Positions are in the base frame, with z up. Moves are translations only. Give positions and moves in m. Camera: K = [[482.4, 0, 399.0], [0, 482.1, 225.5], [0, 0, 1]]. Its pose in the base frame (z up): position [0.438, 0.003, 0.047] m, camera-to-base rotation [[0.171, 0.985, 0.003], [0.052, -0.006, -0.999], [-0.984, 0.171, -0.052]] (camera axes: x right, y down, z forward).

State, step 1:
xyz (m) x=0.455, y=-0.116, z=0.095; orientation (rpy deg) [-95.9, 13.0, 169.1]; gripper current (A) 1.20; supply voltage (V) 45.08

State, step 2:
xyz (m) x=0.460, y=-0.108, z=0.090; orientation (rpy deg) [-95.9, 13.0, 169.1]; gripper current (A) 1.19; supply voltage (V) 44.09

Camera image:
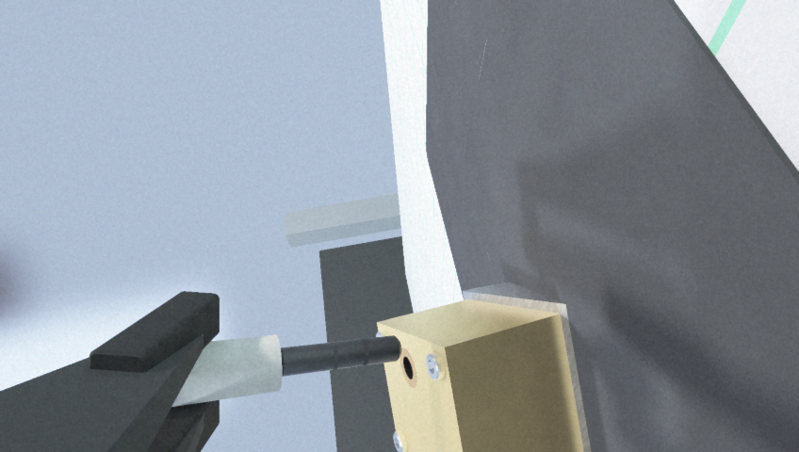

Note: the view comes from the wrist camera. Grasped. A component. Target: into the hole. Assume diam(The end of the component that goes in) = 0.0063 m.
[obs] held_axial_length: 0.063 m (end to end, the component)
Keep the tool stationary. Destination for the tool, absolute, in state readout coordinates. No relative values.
x=0.460, y=-0.108, z=0.090

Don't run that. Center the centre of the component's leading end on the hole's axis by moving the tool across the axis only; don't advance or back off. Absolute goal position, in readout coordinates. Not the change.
x=0.472, y=-0.126, z=0.096

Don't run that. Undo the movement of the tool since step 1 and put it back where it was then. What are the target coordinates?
x=0.455, y=-0.116, z=0.095
